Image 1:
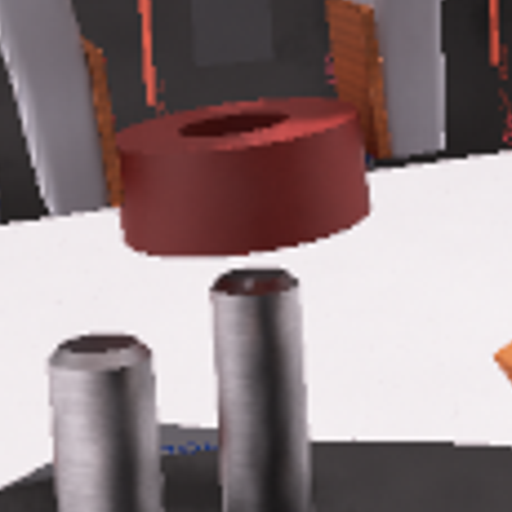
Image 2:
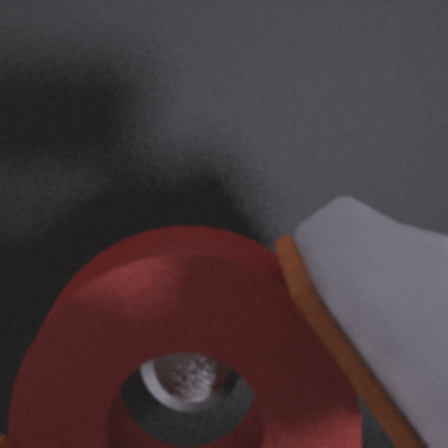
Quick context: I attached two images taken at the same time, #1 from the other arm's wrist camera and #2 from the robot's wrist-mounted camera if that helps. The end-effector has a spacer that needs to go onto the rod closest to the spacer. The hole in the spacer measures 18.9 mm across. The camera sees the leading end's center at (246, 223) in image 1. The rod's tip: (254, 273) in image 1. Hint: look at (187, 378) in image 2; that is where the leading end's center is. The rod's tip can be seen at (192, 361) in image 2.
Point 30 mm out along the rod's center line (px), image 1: (244, 100)
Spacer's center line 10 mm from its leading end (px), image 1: (238, 166)
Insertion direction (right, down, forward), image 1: [0.06, 0.99, 0.12]
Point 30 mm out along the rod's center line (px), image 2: (199, 428)
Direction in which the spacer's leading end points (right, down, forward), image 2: [0.00, 0.00, 1.00]
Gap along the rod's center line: 8.8 mm
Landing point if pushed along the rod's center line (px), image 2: (186, 362)
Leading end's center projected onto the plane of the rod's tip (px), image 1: (249, 273)
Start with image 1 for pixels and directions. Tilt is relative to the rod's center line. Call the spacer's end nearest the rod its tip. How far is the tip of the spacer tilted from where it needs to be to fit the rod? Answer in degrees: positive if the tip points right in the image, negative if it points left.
+4°
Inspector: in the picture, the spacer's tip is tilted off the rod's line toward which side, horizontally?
Right
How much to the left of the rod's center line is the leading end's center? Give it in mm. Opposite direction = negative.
0.8
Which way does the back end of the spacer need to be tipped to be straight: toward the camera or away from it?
The back end needs to be tipped away from the camera.
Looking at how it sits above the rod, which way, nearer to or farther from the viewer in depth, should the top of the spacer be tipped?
Away from the viewer
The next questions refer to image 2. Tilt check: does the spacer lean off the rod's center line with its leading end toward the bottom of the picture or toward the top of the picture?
Up
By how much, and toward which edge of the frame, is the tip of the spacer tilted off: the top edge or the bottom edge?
5° toward the top edge
